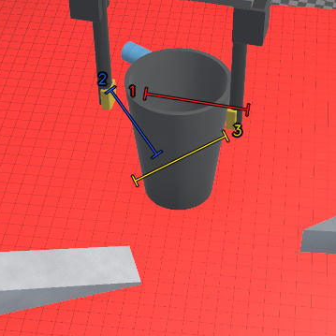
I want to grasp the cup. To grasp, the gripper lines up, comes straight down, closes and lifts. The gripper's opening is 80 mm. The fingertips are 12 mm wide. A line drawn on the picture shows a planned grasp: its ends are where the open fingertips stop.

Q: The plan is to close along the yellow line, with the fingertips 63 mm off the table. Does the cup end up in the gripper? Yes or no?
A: No
